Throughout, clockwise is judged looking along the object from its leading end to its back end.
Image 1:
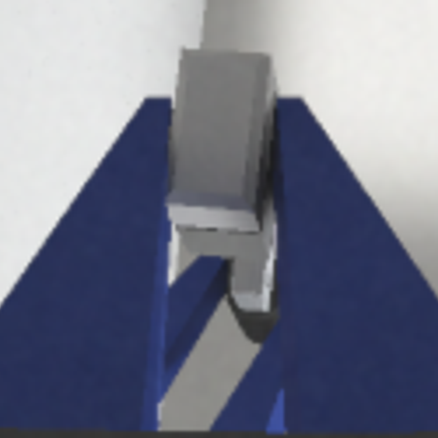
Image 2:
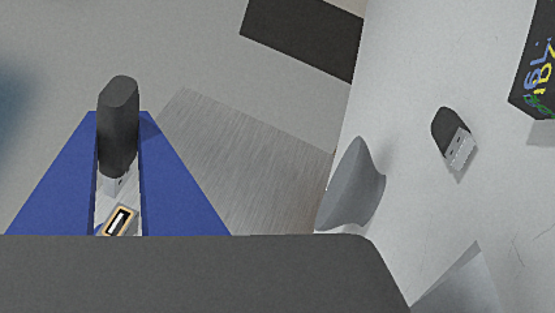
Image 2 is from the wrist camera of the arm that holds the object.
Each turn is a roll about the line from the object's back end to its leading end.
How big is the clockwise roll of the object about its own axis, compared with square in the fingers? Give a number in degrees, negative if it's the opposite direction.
-29
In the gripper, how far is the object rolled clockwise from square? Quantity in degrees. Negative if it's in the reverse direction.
-29
